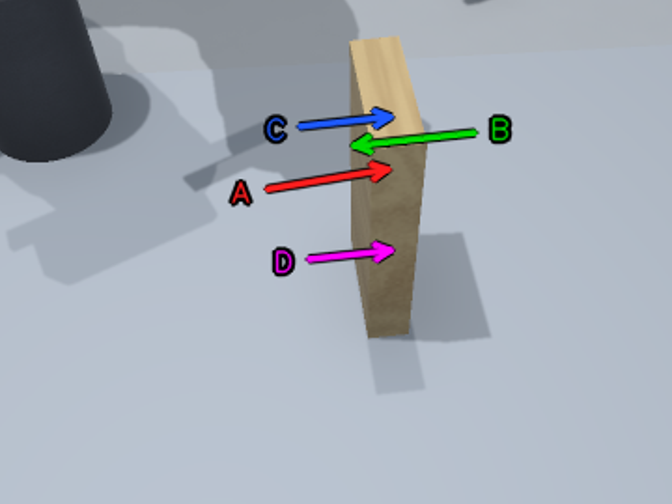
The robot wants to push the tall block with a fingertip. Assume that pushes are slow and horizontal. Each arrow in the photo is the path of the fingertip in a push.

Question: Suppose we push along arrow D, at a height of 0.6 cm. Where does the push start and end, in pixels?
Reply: From [309, 259] to [390, 250]

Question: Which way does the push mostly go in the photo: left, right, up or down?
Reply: right

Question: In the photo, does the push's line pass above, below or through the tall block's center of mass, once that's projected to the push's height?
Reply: Above it

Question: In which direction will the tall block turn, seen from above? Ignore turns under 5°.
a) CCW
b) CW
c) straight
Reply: b
